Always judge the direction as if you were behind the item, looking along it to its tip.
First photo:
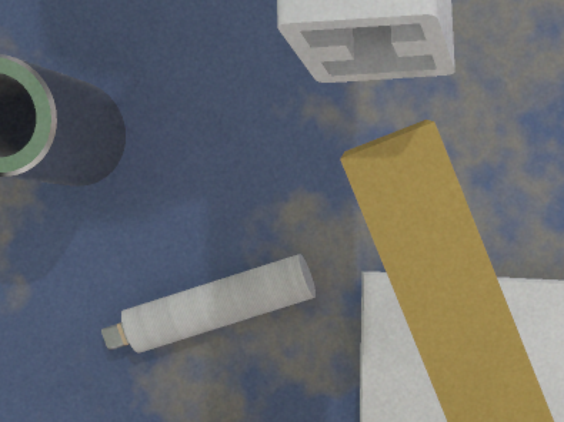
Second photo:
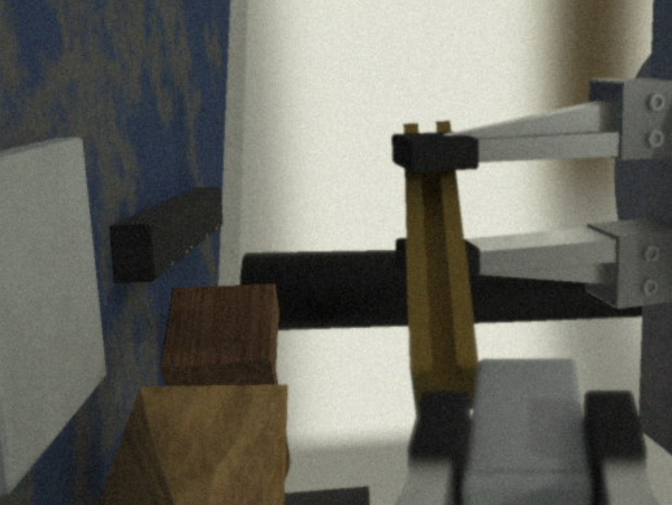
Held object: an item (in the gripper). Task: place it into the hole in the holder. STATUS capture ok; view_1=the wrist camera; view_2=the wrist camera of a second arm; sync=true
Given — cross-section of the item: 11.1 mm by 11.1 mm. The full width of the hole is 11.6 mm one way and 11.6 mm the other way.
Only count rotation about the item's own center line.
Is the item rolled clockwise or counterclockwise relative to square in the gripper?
clockwise
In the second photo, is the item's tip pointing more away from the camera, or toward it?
toward
